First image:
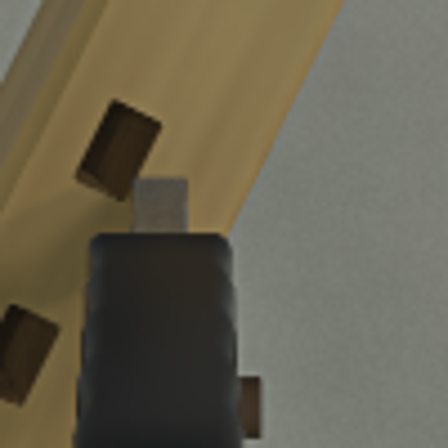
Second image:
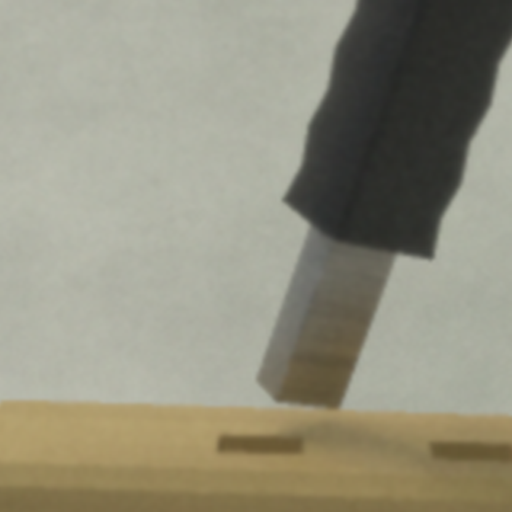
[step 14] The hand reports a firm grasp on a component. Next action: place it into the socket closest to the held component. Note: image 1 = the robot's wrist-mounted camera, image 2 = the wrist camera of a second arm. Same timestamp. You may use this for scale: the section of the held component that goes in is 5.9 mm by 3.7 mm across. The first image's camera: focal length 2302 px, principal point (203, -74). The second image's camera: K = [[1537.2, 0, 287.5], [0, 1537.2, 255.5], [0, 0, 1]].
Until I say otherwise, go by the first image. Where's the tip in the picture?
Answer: (159, 215)
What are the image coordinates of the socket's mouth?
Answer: (118, 151)
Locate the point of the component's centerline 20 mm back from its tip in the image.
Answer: (158, 347)
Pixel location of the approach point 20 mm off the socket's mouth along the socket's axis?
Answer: (171, 194)
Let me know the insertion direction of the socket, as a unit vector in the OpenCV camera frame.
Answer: [-0.20, -0.04, 0.98]
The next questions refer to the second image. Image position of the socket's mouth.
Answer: (260, 444)
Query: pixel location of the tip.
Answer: (297, 395)
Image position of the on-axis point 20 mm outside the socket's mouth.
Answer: (267, 175)
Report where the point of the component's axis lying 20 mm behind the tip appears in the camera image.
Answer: (385, 150)
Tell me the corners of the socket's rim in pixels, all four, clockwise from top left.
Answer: (219, 434), (303, 436), (302, 455), (216, 452)
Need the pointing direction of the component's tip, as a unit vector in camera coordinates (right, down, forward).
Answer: [-0.32, 0.91, 0.25]
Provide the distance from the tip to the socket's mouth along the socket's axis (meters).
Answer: 0.0025
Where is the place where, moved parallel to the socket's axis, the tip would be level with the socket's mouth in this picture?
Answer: (296, 427)
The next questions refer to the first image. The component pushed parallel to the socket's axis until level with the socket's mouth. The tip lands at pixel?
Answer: (153, 209)
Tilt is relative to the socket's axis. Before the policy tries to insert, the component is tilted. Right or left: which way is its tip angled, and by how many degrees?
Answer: Right, 10 degrees
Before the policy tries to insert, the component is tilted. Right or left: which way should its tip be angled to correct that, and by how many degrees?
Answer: Left, 10 degrees
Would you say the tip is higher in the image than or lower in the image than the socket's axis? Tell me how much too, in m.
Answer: 0.0042 m lower
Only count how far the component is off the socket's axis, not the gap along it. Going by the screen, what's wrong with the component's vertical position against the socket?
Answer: It's low
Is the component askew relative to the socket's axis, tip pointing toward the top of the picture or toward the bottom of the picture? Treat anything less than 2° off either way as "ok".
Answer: up
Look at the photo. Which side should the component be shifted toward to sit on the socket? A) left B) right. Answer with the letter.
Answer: A
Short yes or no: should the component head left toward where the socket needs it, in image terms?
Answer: Yes
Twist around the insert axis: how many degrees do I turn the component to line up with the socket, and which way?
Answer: 28°, clockwise
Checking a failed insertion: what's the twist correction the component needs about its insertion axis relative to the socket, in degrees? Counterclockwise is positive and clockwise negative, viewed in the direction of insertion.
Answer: -28°
